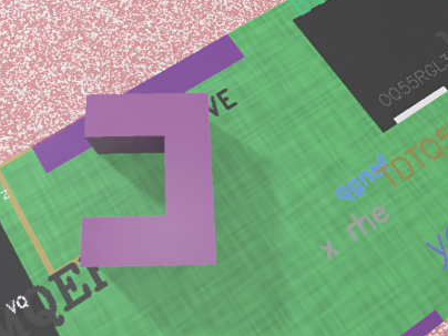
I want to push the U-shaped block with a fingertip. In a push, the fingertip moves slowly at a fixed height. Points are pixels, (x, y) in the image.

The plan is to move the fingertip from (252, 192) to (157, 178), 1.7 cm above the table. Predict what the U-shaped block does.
It slides along with almost no turn.

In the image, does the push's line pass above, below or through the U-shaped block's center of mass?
Through it

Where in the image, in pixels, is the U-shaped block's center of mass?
(158, 180)

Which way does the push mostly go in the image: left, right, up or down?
left
